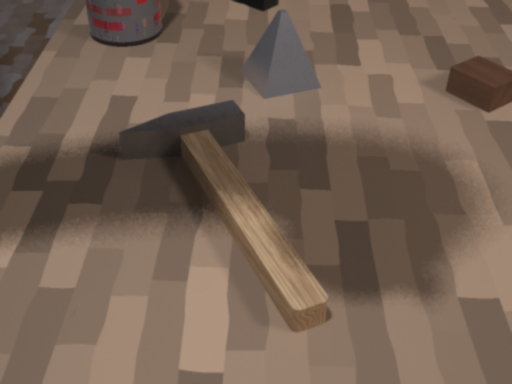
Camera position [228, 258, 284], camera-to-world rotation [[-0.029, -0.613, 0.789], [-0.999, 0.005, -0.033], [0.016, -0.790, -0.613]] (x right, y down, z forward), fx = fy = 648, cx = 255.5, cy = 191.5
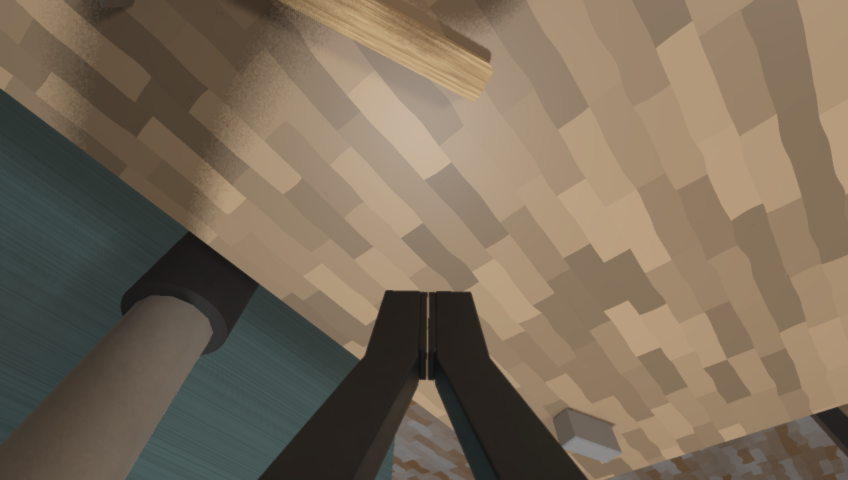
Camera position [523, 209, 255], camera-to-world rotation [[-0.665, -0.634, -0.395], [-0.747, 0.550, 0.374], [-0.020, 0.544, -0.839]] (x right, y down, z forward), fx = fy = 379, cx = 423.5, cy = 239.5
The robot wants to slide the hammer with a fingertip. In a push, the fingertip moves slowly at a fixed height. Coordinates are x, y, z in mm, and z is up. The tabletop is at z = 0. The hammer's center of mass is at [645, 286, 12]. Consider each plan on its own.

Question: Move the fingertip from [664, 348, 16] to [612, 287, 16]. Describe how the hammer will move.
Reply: It slides, and turns counterclockwise by about 60° (seen from above).

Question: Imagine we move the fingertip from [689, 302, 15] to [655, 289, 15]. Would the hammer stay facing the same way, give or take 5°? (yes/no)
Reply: yes

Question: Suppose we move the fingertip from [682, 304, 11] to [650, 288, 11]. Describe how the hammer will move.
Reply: It slides along with almost no turn.

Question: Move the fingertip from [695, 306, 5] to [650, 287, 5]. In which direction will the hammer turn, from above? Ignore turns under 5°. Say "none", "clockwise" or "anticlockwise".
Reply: none

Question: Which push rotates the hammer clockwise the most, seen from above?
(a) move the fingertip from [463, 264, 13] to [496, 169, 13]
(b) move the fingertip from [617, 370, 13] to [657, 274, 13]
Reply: (b)

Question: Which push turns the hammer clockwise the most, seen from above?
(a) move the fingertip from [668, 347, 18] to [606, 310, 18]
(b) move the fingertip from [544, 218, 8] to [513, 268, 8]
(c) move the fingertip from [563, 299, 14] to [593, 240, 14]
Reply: (b)
